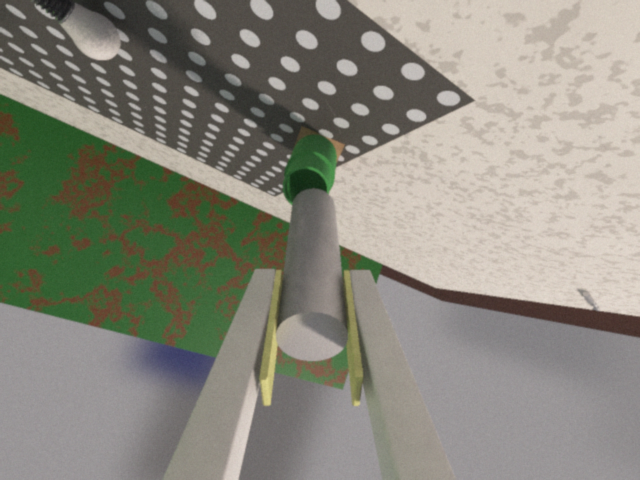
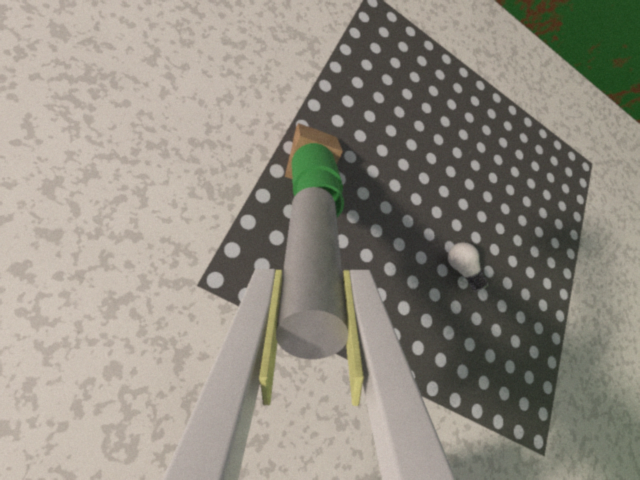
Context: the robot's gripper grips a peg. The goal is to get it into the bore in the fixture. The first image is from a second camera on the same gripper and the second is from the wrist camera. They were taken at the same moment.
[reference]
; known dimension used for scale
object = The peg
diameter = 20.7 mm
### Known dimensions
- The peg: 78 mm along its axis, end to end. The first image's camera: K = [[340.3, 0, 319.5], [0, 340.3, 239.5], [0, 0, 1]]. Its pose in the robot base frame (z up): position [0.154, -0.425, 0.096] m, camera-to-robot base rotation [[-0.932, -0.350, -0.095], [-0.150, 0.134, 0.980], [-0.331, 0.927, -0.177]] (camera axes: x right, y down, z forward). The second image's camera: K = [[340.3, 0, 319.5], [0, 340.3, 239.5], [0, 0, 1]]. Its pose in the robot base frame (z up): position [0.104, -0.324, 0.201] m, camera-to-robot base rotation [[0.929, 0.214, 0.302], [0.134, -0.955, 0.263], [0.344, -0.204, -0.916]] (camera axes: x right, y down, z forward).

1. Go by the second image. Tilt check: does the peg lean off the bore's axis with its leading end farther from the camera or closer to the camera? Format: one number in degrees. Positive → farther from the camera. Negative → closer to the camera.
3
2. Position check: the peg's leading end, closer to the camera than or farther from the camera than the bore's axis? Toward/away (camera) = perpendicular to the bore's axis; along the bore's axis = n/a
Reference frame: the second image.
closer
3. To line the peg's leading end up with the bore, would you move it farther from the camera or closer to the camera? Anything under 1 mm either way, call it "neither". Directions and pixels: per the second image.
farther
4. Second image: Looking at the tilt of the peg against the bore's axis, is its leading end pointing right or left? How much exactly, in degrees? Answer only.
right, 4°
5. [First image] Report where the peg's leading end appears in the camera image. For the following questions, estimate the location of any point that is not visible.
[313, 208]
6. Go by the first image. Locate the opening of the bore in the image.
[305, 189]
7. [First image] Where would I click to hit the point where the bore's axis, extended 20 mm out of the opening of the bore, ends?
[301, 206]
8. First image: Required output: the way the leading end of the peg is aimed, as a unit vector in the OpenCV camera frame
[-0.01, -0.55, 0.83]
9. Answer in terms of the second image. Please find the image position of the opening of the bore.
[321, 205]
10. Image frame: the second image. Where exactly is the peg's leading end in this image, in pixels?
[313, 207]
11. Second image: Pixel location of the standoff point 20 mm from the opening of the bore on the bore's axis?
[325, 226]
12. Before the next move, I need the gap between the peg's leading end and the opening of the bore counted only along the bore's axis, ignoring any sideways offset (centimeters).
1.07 cm
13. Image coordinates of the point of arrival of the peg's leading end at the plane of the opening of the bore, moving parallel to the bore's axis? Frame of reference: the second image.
[311, 196]
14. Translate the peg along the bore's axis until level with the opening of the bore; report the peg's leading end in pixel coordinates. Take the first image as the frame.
[315, 199]
